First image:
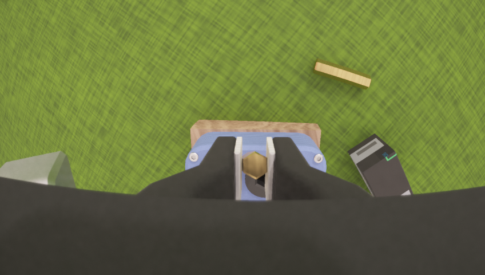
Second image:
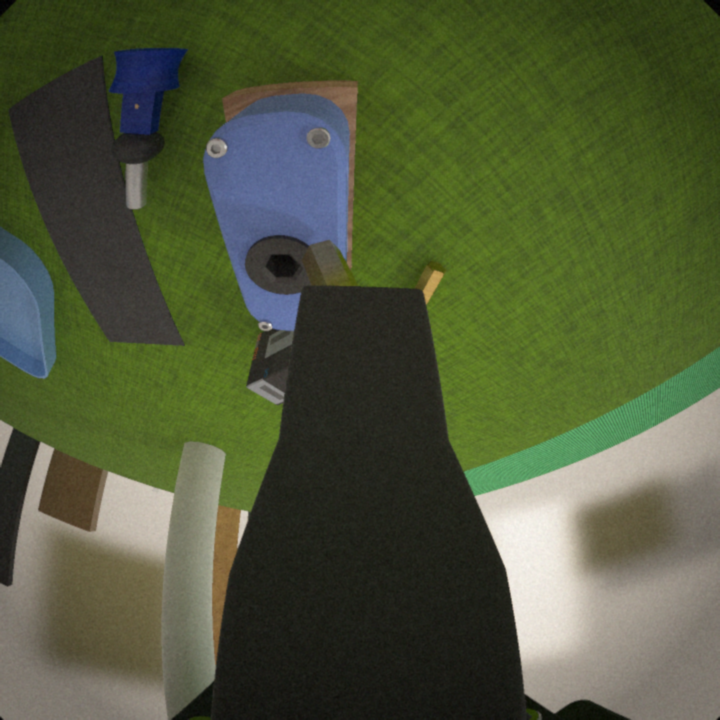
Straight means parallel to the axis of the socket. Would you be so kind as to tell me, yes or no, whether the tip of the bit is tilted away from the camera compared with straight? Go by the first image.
Yes

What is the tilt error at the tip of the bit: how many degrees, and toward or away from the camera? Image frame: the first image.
21° away from the camera

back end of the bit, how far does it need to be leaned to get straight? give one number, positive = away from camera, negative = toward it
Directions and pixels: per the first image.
+21°

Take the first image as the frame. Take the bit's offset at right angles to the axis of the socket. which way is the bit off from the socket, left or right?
left

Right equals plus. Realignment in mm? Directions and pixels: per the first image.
7.8 mm

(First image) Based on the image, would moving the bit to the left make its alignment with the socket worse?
Yes

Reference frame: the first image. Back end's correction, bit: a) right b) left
b

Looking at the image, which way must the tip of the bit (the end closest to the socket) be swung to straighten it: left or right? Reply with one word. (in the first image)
right

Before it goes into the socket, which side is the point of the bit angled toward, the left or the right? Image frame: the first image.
It's angled toward the left.

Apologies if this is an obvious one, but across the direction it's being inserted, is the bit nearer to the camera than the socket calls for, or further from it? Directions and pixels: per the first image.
nearer

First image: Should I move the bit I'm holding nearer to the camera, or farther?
I should move it farther.
